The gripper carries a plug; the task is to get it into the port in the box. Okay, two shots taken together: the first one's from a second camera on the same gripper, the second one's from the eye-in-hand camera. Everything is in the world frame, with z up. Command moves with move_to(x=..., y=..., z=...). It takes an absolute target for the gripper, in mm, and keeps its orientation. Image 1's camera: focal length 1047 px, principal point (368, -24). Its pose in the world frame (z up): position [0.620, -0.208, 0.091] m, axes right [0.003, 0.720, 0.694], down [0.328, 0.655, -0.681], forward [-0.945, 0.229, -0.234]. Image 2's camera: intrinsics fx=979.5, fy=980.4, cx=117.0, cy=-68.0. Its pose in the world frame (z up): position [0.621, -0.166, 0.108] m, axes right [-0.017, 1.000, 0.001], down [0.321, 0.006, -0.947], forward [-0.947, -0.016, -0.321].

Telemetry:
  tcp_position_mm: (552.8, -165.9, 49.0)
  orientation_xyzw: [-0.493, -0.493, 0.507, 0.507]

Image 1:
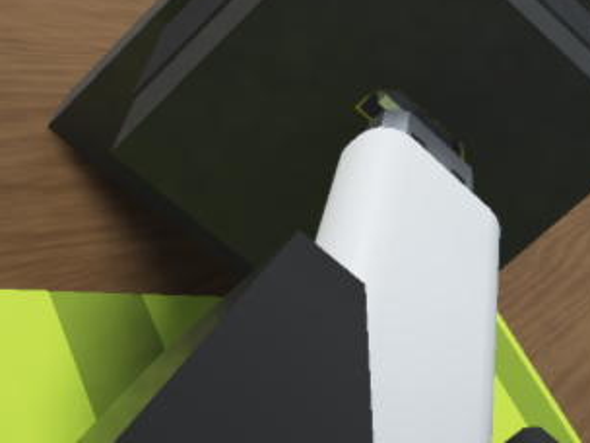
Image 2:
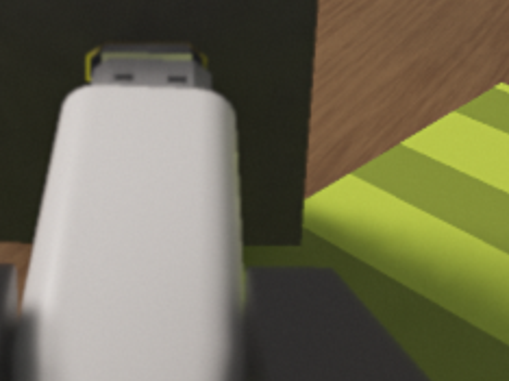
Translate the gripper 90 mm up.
move_to(x=552.8, y=-165.9, z=139.0)
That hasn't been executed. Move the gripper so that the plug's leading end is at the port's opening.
move_to(x=548.0, y=-166.5, z=48.2)
